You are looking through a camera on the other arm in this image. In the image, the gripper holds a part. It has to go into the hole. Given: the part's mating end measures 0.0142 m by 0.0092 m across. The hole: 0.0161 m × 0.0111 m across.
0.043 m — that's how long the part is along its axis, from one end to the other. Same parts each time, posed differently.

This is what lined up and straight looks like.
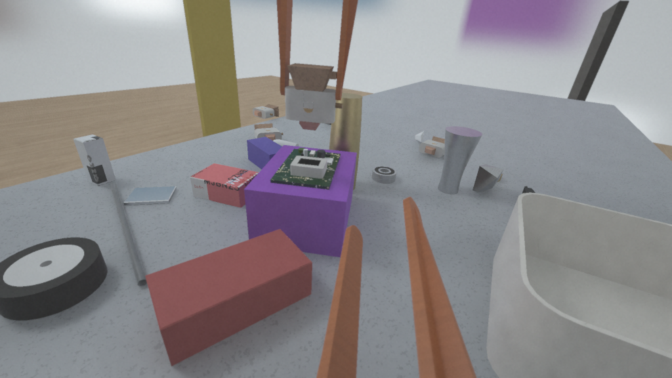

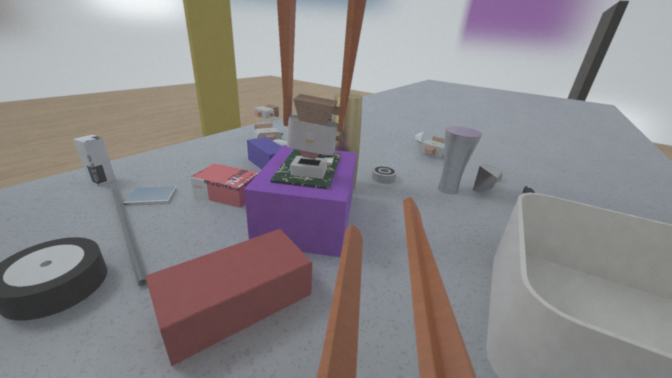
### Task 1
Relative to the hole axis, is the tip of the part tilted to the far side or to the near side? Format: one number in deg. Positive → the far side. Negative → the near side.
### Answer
1

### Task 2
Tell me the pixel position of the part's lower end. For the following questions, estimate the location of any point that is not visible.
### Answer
(309, 156)

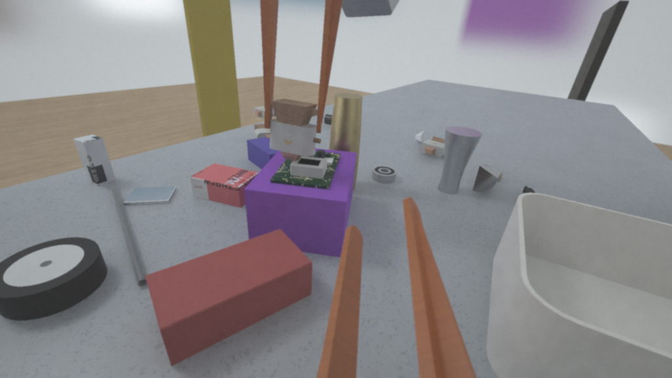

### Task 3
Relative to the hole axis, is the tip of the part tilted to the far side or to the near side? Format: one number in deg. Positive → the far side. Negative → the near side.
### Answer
-4

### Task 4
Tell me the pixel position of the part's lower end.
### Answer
(291, 159)

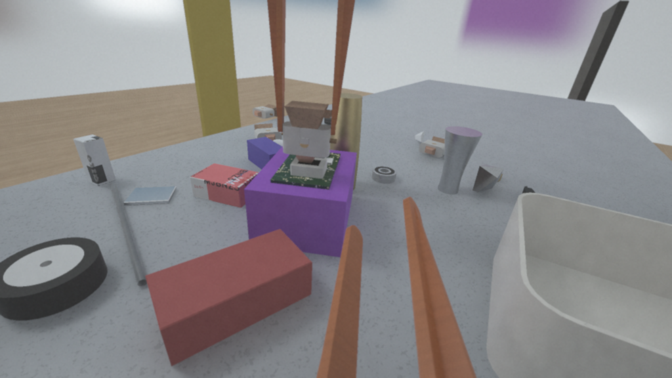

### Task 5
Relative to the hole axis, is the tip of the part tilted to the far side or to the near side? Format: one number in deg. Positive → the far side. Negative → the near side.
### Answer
0

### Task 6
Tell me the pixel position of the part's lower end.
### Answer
(306, 161)
